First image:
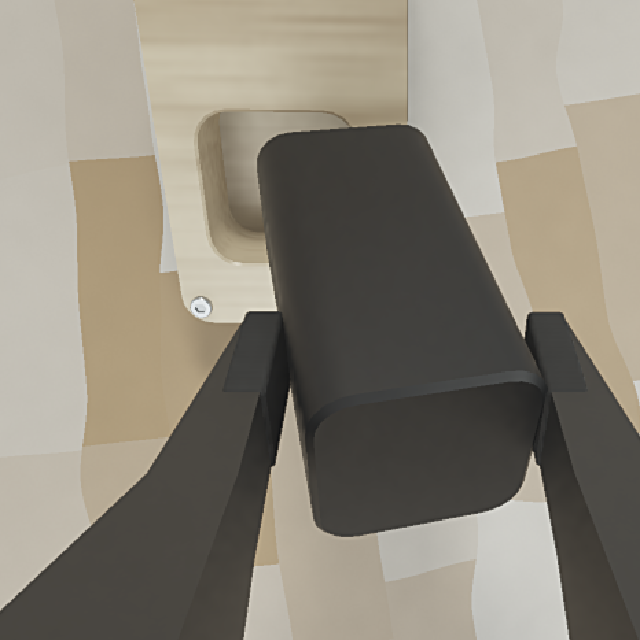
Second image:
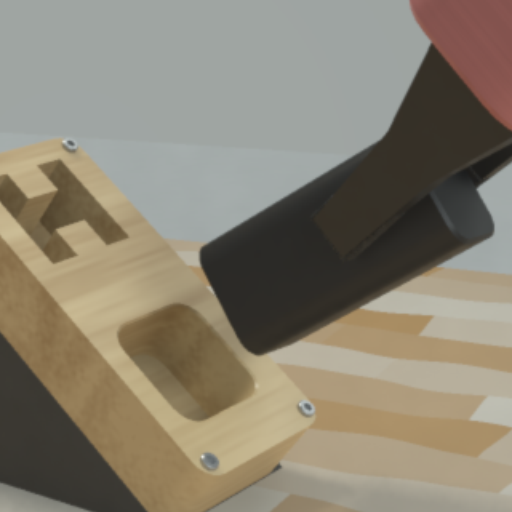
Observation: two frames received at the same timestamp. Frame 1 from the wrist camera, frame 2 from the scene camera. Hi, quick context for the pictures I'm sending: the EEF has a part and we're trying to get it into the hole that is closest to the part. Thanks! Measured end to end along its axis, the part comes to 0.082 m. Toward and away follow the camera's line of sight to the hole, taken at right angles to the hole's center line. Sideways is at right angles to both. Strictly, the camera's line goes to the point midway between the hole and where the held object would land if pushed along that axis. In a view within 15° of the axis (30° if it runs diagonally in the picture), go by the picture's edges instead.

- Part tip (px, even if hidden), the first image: (345, 202)
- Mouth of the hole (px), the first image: (280, 192)
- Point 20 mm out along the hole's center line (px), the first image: (269, 214)
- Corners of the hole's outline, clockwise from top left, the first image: (192, 111), (354, 113), (359, 264), (212, 263)
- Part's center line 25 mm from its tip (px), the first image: (365, 264)
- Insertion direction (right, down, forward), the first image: [-0.03, -0.50, 0.87]
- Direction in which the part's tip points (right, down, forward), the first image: [-0.25, -0.72, 0.65]
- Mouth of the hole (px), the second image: (188, 360)
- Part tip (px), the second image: (245, 297)
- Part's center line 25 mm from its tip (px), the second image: (304, 263)
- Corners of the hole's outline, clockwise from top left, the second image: (109, 331), (186, 299), (265, 388), (190, 426)
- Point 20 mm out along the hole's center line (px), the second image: (216, 322)
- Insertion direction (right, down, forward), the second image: [-0.43, 0.69, 0.59]
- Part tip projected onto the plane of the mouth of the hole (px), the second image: (215, 336)
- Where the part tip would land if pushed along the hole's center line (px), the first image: (350, 179)

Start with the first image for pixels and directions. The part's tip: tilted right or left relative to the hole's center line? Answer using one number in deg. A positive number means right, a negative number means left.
-19

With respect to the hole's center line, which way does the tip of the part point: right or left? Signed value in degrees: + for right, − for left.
-19

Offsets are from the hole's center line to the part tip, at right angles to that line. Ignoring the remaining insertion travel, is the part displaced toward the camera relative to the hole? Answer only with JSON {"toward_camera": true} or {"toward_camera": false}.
{"toward_camera": true}

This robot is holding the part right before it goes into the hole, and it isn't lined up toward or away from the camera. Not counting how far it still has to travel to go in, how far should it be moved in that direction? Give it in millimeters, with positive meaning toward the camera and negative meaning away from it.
-11.1 mm

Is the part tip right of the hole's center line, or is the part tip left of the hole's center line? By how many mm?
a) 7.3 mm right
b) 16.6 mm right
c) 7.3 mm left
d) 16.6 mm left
b

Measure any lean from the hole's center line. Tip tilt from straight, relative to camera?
11° toward the camera.

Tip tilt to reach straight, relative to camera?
11° away from the camera.

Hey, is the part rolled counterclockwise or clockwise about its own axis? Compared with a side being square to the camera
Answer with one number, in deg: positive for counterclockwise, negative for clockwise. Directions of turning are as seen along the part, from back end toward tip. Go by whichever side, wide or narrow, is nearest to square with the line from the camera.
-13

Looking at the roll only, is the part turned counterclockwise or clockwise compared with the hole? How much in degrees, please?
0°
